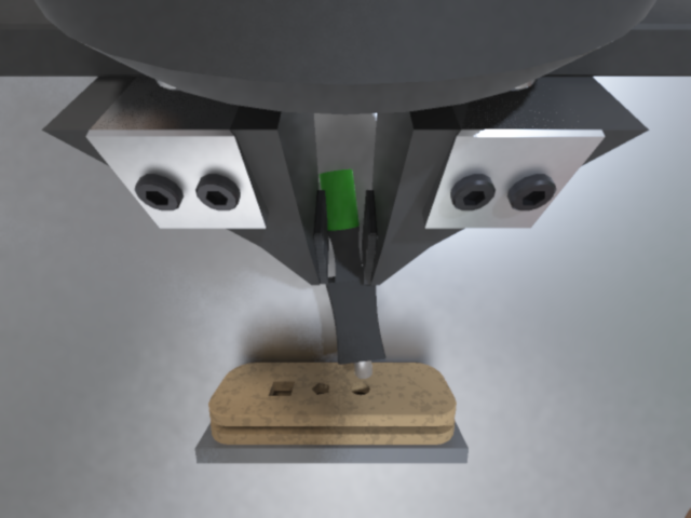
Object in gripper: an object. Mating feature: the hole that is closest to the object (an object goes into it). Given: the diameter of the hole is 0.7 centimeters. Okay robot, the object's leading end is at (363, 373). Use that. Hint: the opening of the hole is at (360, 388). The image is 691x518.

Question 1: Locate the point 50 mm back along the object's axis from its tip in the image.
(344, 234)
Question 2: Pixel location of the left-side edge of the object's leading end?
(355, 374)
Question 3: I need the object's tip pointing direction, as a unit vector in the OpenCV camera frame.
[0.14, 0.97, 0.21]
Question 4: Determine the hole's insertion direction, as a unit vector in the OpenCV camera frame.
[0.00, 0.98, 0.21]
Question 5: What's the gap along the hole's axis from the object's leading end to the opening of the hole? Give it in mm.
5.5 mm
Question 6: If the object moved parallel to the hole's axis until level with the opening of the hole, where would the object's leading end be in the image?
(363, 387)
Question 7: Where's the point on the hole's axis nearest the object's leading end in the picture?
(360, 374)
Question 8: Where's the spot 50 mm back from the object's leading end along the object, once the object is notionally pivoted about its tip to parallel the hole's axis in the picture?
(366, 232)
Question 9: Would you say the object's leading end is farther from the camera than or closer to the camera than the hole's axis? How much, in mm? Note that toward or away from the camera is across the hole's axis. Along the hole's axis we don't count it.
Farther, 0.9 mm
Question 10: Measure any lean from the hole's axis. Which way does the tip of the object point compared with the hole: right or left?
Right
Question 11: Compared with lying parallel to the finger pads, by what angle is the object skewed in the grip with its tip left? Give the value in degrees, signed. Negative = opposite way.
-8
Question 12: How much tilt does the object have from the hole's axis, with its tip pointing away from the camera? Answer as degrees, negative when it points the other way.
1
